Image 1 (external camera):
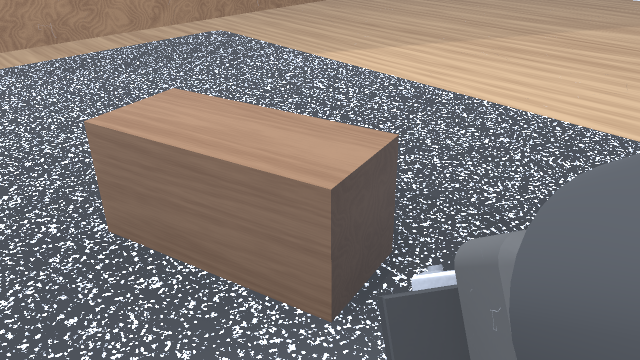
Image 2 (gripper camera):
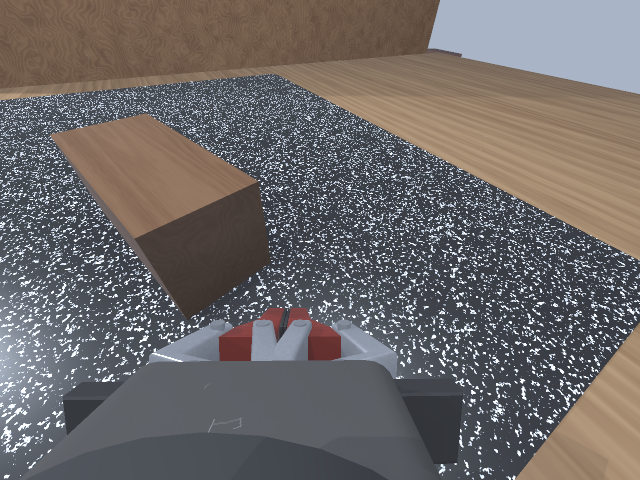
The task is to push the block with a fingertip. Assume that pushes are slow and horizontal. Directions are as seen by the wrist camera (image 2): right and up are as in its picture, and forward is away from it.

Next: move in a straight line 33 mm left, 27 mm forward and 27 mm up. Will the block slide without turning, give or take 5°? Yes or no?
Yes

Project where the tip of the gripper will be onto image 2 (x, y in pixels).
(231, 264)

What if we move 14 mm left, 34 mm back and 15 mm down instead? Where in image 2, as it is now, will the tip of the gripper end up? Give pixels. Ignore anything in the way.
(226, 425)
